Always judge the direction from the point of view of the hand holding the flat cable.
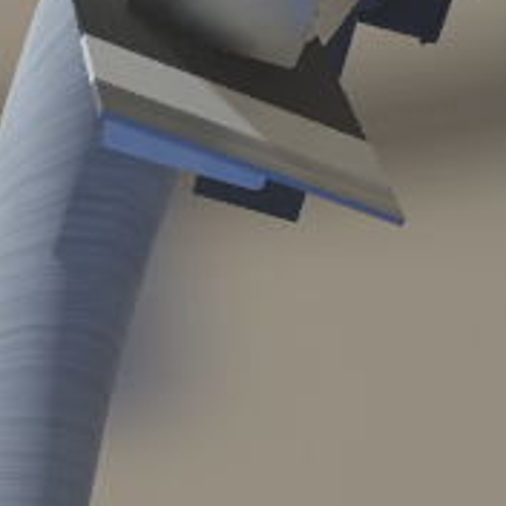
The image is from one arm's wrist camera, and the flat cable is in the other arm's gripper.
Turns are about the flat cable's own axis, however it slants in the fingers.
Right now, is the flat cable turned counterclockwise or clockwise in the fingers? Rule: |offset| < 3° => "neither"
Counterclockwise
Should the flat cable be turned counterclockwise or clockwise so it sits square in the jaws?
Clockwise
